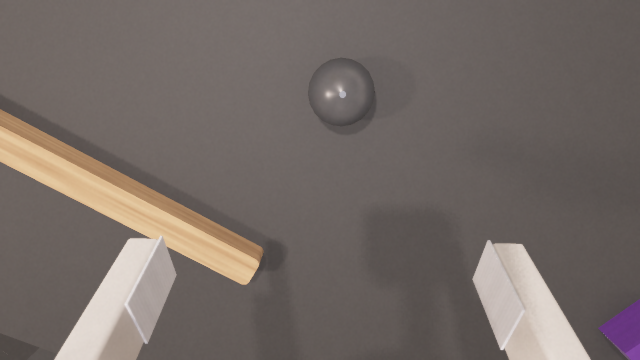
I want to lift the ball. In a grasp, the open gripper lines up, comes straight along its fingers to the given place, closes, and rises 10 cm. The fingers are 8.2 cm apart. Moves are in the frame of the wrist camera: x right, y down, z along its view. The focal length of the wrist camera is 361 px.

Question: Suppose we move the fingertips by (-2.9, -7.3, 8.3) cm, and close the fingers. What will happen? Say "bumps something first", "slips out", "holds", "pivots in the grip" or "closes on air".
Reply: bumps something first
